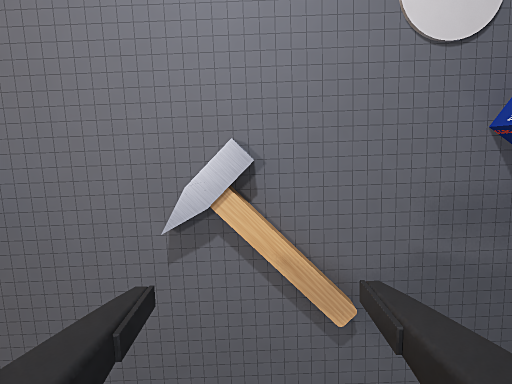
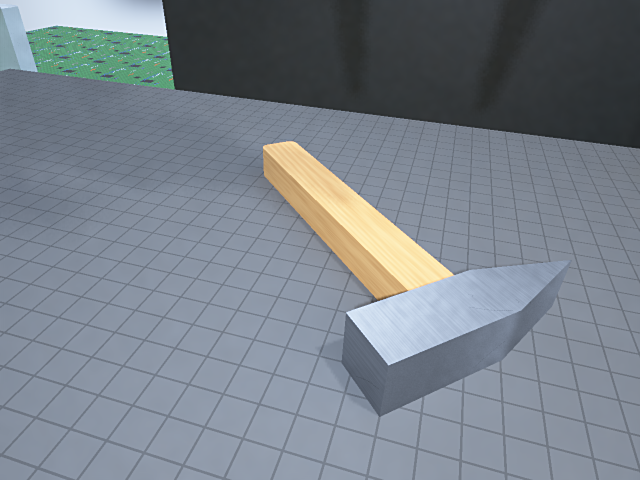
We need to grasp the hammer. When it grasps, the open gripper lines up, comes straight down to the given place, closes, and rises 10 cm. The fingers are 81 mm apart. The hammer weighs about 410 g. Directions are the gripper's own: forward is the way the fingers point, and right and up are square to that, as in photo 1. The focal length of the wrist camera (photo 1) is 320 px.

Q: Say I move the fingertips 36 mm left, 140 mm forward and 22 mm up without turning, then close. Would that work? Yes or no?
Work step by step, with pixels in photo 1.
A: Open fingertips: (161, 193) and (259, 190)
Their height above the table: 21 mm
Way in: clear.
The fingers overlap it by 4 mm from their tips.
Width at the pads: 39 mm
Once gripped, the pads press on it about 10° from head-on.
Weight: about 410 g
Center of mass: (218, 190), 11 mm horizontally from the middle of where it's gripped
The pads can hold that.
Answer: Yes
